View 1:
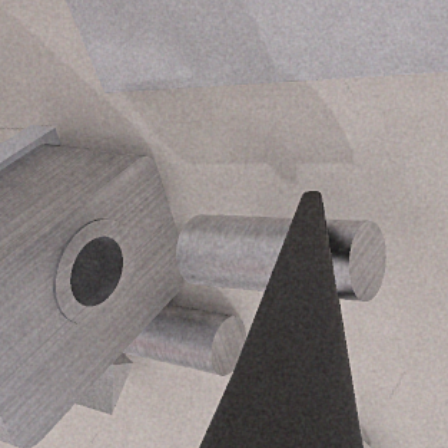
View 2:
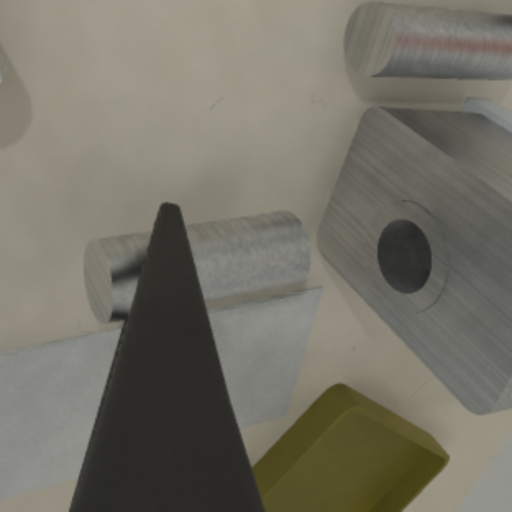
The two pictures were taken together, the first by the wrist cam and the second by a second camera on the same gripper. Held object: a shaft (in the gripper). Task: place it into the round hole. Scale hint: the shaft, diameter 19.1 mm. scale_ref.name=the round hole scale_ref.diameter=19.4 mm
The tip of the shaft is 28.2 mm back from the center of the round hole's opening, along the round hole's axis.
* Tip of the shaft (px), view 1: (200, 249)
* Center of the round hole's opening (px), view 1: (97, 271)
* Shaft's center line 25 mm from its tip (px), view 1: (275, 254)
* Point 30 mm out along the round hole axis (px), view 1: (183, 290)
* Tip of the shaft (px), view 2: (289, 247)
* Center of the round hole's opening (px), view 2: (403, 256)
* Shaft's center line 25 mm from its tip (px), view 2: (203, 262)
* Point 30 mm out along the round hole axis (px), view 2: (314, 262)
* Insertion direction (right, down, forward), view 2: [0.86, 0.04, 0.51]
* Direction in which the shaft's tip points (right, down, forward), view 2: [0.88, -0.07, 0.46]
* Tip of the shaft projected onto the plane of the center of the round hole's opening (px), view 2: (370, 242)
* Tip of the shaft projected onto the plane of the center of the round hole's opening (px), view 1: (122, 234)
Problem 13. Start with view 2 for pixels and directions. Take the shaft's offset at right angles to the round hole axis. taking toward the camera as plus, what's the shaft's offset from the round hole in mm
-11.8 mm
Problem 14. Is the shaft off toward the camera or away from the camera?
away from the camera
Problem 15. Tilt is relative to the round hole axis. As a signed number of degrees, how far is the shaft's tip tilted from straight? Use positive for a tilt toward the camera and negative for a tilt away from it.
+4°
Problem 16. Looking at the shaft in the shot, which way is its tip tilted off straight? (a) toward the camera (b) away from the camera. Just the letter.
a
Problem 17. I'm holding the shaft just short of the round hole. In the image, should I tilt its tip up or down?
Down
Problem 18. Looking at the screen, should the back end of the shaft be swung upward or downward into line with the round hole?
upward
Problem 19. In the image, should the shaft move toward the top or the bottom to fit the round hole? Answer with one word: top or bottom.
bottom
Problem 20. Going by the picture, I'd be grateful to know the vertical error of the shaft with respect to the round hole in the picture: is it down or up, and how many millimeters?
Up, 4.2 mm
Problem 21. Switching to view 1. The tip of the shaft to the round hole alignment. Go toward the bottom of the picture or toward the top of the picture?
Down
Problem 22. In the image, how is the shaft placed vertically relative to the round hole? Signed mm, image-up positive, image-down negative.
+11.3 mm
